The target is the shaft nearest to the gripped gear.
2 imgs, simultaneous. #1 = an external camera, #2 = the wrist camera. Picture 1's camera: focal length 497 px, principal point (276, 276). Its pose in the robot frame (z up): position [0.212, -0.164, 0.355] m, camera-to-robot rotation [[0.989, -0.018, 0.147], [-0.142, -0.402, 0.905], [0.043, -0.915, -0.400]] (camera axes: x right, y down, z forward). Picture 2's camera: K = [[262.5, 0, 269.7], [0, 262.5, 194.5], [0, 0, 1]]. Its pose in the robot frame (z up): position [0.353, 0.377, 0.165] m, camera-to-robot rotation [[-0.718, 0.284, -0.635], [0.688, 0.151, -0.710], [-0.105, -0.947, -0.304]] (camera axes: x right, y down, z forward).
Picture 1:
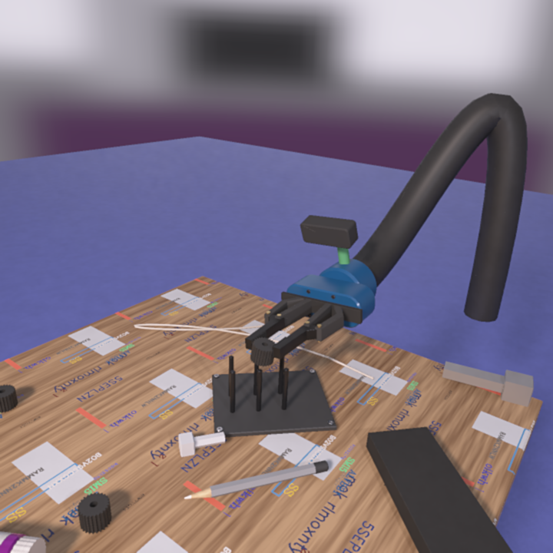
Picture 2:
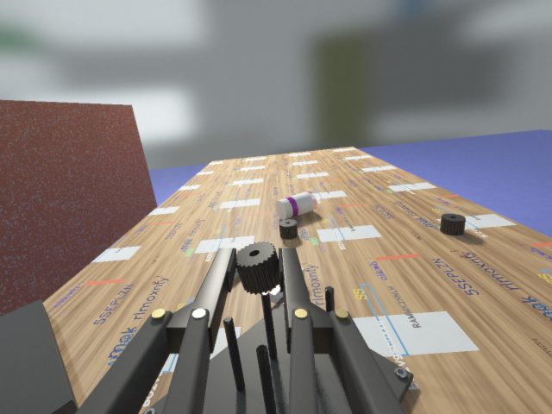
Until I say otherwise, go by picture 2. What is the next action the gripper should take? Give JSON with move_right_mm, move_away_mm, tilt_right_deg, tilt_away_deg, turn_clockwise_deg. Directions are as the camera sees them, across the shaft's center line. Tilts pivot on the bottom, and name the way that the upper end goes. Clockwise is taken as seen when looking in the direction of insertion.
{"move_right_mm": 0.2, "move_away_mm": 2.8, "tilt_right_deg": 9, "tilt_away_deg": 1, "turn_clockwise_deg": 0}
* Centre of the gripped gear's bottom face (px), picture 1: (261, 359)
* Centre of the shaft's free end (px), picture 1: (259, 369)
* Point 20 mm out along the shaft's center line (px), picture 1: (260, 353)
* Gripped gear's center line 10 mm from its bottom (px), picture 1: (263, 351)
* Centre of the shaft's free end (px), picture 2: (264, 292)
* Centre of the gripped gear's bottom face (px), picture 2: (263, 279)
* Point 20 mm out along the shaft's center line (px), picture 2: (261, 264)
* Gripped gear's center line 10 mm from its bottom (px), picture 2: (258, 266)
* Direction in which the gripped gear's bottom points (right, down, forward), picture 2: [0.25, 0.91, 0.33]
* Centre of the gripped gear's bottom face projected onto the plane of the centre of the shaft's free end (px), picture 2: (265, 295)
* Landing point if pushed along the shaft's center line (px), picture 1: (261, 368)
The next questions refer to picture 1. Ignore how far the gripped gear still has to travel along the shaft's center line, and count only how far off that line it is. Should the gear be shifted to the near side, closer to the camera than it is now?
Yes
